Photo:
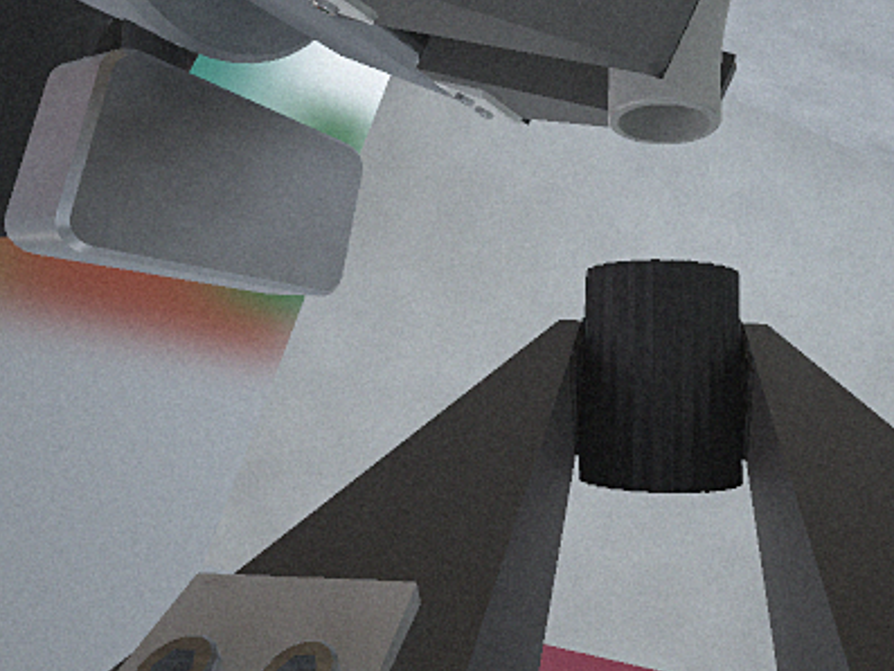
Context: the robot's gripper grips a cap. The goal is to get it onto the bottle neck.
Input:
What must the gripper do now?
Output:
It's lined up and straight, so guide it straight on.

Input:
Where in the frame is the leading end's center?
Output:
[662, 274]

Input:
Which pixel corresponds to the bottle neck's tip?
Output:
[664, 124]

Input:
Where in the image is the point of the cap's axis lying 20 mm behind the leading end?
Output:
[660, 402]

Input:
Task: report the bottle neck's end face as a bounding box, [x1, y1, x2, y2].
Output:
[607, 99, 720, 145]

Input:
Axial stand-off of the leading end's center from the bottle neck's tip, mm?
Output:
26 mm

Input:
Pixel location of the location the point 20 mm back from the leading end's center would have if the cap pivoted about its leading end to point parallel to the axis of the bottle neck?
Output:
[660, 402]

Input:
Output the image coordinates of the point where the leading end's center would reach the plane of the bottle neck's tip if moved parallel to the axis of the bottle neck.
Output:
[664, 124]
